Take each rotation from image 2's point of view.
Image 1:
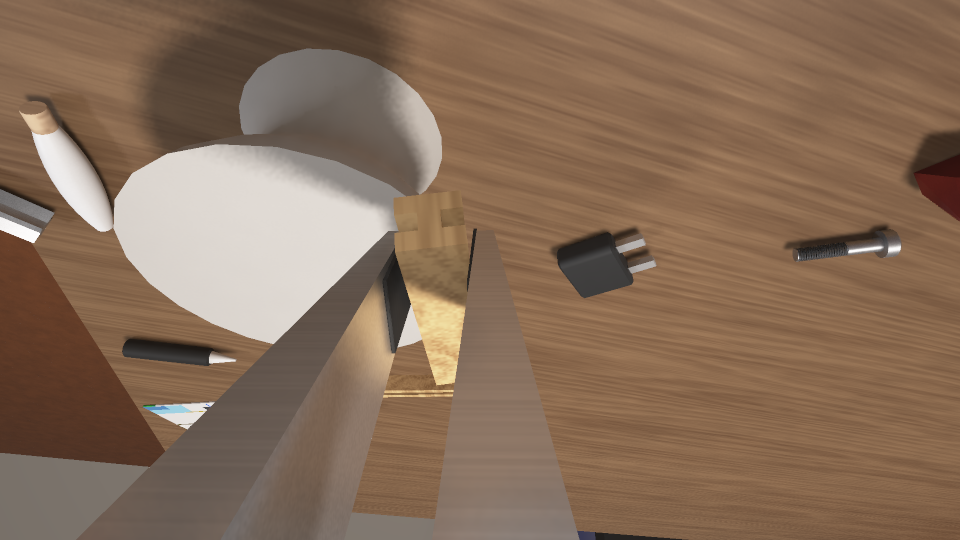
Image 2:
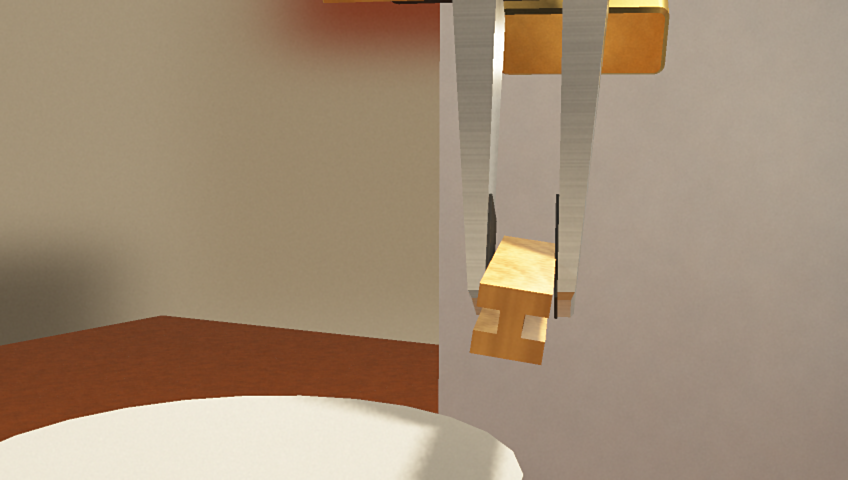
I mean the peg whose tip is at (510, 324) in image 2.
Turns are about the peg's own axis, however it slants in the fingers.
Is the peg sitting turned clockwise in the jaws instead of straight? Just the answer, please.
yes
